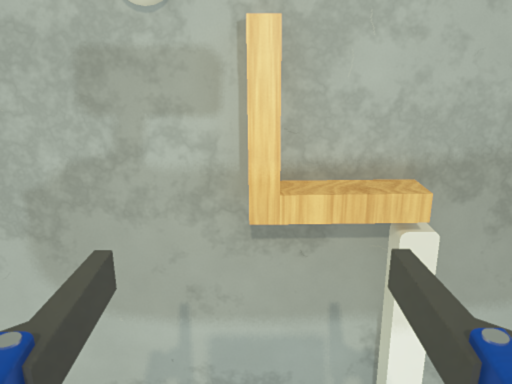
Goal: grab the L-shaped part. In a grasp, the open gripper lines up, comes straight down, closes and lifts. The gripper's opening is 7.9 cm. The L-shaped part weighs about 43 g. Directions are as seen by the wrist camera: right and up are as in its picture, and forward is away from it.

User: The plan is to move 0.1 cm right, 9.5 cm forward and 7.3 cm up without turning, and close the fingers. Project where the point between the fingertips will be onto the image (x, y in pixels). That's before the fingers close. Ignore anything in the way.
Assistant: (256, 91)

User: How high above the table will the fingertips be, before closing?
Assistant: 0.7 cm

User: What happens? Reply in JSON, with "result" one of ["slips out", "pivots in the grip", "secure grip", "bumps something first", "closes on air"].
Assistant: {"result": "secure grip"}

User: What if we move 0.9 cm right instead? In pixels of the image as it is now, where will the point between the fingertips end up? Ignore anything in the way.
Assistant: (282, 269)

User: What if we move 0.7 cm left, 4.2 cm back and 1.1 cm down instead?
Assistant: (211, 366)

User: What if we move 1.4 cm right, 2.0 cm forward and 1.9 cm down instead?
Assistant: (295, 314)

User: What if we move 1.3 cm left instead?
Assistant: (206, 269)
